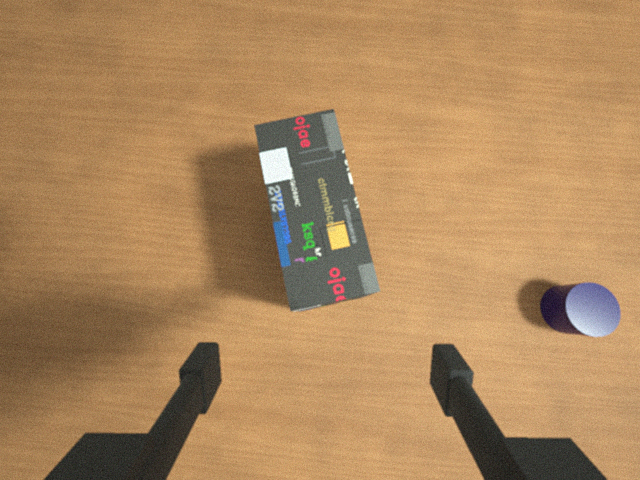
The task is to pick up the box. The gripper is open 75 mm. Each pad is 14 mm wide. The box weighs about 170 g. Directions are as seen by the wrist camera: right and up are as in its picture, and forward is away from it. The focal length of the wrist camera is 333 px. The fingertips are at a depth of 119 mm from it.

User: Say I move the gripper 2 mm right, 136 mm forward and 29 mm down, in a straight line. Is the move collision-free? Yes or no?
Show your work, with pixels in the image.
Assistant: Path of the gripper's tip: (325, 363) to (325, 335)
Height above the table: 174 mm to 35 mm
Nothing is in the way.
Answer: Yes

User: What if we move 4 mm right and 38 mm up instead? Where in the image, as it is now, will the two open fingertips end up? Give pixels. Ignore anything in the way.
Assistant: (232, 255) and (441, 256)

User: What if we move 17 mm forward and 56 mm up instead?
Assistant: (233, 210) and (416, 210)
